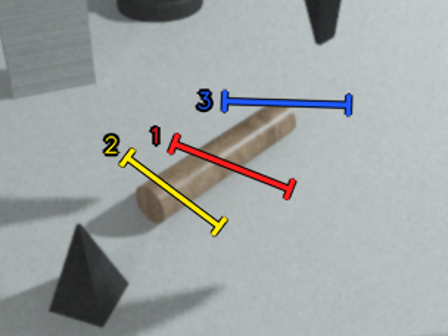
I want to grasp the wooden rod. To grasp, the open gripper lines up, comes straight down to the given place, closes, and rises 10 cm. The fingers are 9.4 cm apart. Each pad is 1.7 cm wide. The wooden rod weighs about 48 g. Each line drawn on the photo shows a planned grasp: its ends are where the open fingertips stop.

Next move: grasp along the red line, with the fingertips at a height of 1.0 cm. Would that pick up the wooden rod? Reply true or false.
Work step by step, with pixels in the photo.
Open fingertips: (174, 143) and (289, 189)
Way in: clear.
The fingers overlap it by 1.7 cm from their tips.
Width at the pads: 2.8 cm
Once gripped, the pads press on it about 5° from head-on.
Weight: about 48 g
Center of mass: (220, 157), 0.1 cm horizontally from the middle of where it's gripped
The pads can hold that.
Answer: true
